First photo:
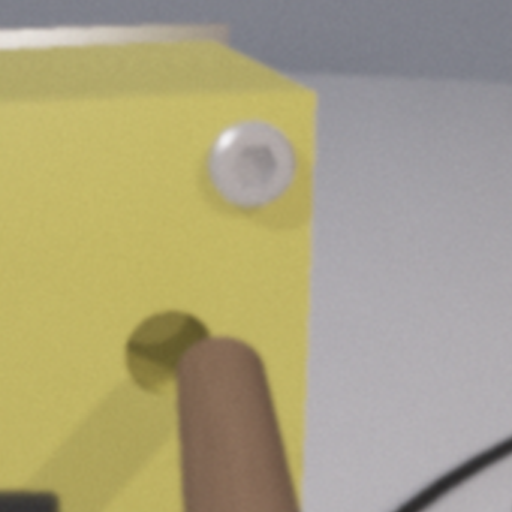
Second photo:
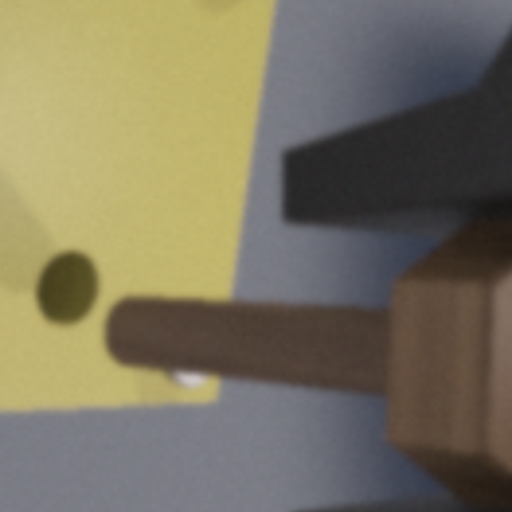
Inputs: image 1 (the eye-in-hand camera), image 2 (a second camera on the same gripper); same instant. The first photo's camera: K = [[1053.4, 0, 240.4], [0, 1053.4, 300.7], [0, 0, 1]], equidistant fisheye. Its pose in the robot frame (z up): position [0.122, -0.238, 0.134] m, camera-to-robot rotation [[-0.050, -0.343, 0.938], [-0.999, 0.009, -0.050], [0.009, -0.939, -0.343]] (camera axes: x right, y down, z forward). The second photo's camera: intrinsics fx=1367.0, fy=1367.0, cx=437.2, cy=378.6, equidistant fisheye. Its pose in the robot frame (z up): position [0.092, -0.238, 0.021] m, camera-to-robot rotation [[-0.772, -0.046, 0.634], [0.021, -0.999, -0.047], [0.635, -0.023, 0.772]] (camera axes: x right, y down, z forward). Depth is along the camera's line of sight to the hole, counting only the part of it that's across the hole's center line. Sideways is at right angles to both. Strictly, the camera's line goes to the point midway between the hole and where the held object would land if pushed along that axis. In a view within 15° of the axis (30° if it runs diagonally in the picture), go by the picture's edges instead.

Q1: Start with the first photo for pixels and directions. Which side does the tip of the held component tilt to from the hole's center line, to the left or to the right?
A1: Right
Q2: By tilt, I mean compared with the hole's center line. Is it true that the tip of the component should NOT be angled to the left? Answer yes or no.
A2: no
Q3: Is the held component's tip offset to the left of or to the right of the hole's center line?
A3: Right
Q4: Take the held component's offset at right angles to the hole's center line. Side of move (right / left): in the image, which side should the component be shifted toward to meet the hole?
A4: Left
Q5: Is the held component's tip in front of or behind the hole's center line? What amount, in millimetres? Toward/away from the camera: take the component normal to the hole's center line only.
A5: 0.5 mm in front
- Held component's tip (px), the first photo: (221, 378)
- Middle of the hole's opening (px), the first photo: (169, 353)
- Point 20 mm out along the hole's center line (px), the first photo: (218, 466)
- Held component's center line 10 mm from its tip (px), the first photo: (230, 438)
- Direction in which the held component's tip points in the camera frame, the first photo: [-0.08, -0.34, 0.94]
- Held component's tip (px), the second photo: (132, 331)
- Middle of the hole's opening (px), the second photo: (68, 288)
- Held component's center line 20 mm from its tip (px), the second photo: (276, 343)
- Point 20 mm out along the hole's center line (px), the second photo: (195, 328)
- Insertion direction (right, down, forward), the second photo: [-0.76, -0.22, 0.62]
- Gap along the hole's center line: 9.1 mm
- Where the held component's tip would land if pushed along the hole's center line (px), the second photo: (77, 313)
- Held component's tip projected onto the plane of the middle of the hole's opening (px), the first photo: (198, 334)
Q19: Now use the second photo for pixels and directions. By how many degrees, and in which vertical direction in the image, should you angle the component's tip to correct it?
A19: 8.3° up
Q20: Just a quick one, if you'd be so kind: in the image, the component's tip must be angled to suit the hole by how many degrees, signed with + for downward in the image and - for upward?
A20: -8.3°
